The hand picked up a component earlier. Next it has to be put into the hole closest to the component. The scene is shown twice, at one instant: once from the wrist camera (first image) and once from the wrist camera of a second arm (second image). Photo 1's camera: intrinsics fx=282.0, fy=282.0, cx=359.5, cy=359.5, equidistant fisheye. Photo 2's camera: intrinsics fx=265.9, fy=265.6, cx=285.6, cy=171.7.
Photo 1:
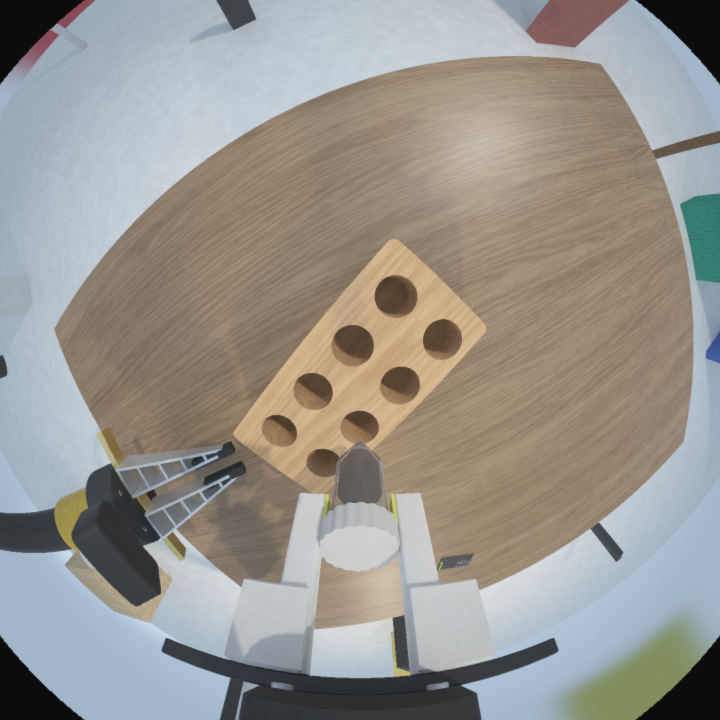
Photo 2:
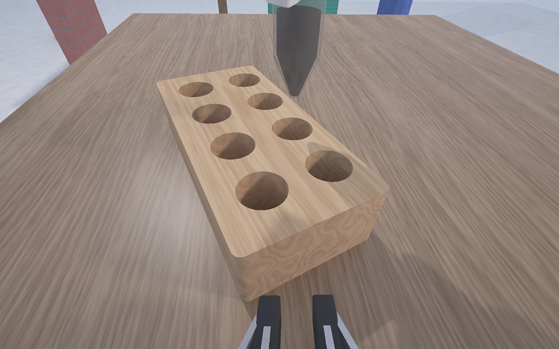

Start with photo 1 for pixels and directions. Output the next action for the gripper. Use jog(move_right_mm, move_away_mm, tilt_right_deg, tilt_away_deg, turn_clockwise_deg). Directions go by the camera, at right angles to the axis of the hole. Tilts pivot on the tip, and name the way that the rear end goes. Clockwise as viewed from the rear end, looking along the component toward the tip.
jog(0.0, -0.2, 0, 0, 0)
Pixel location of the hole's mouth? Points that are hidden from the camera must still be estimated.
[359, 427]
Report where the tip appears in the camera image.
[359, 445]
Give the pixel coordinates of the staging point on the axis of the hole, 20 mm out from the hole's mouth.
[359, 444]
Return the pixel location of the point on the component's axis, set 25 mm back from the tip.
[359, 472]
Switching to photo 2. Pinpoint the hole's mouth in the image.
[292, 128]
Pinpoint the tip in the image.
[294, 95]
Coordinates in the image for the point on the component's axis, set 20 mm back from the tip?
[296, 58]
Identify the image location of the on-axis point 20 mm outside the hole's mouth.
[294, 97]
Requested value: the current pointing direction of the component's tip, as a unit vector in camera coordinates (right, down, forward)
[-0.03, 0.73, 0.68]
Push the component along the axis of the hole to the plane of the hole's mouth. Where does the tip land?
[292, 128]
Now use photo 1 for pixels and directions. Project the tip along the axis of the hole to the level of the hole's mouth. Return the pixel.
[359, 428]
